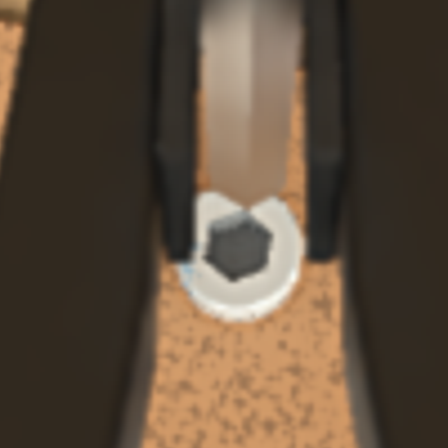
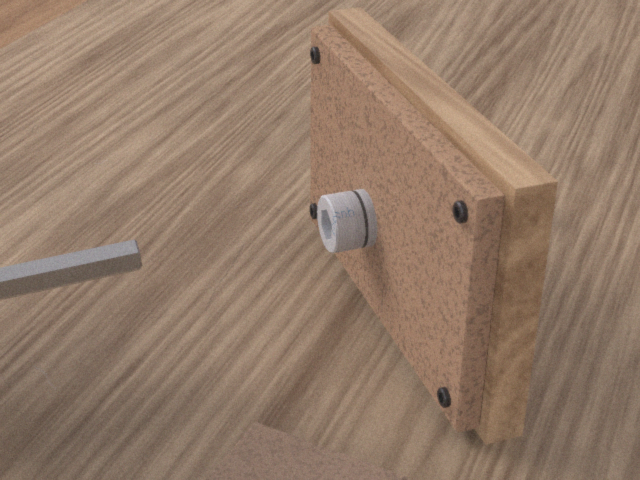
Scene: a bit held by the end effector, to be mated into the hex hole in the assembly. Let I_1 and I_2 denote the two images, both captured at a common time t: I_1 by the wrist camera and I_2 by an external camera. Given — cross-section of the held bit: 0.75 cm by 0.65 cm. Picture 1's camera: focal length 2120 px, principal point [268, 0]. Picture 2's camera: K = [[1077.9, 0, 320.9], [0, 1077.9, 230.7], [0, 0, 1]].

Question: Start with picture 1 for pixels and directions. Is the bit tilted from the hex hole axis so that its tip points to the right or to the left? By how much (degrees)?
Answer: 1° left
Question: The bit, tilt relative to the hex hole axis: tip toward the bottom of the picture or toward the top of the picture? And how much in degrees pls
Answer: 3° down
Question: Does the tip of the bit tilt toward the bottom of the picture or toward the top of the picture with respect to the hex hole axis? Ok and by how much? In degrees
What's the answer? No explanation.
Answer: 3° down
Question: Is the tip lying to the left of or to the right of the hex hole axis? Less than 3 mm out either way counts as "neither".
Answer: neither
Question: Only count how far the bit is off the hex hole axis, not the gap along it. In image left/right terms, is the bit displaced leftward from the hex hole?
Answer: No
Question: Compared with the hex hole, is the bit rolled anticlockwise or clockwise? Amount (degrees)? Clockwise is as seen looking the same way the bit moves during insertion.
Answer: 10° anticlockwise
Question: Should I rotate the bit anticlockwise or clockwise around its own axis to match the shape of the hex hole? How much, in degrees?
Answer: 10° clockwise
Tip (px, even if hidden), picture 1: [247, 169]
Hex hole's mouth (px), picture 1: [237, 245]
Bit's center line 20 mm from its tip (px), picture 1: [248, 110]
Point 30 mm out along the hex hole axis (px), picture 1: [234, 196]
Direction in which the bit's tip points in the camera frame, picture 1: [-0.01, 0.31, 0.95]
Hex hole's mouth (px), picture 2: [326, 224]
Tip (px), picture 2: [139, 254]
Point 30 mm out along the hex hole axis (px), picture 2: [202, 246]
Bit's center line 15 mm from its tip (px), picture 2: [72, 268]
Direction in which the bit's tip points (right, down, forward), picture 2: [0.94, -0.21, 0.27]
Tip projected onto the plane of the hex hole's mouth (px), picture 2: [324, 222]
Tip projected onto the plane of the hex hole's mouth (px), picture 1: [250, 247]
